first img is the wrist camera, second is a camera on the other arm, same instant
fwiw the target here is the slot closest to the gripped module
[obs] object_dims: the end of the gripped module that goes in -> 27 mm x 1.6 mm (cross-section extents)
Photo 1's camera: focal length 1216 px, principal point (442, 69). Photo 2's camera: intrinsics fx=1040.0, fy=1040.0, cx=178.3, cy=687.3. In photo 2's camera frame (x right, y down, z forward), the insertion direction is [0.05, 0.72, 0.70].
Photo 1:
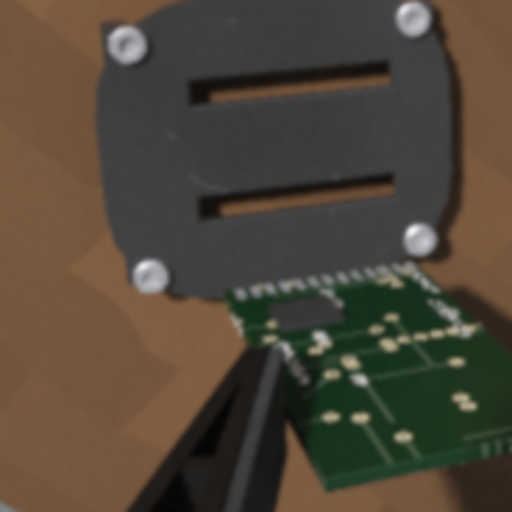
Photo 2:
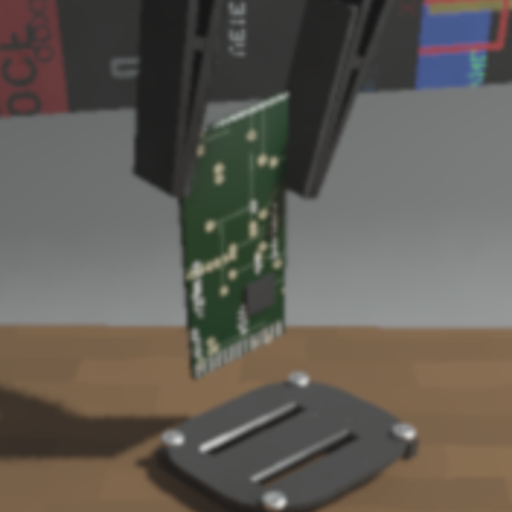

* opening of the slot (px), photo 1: (300, 198)
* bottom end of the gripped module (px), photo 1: (320, 280)
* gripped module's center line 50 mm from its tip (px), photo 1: (450, 446)
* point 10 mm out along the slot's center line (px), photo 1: (311, 224)
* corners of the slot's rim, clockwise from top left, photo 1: (199, 198), (395, 174), (395, 198), (202, 222)
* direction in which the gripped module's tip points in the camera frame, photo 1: [-0.35, -0.17, 0.92]
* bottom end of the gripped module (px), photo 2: (238, 355)
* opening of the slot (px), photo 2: (255, 428)
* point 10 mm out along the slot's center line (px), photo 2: (255, 389)
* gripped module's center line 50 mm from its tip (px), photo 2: (232, 129)
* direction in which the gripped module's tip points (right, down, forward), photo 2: [0.07, 0.62, 0.78]
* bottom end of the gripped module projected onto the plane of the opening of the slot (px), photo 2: (239, 419)
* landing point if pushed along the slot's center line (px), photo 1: (301, 234)

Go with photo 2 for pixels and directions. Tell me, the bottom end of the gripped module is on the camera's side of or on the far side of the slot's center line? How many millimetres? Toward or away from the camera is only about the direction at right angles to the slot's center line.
far side, 4.4 mm

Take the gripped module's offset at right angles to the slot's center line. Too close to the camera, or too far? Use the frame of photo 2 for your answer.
Too far.

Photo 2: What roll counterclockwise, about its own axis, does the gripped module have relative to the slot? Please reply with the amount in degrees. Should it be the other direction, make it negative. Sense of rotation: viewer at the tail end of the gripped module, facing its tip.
-1.3

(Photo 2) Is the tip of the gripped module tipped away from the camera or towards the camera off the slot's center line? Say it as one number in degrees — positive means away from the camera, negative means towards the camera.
+7.3

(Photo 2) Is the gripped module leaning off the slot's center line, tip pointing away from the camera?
yes
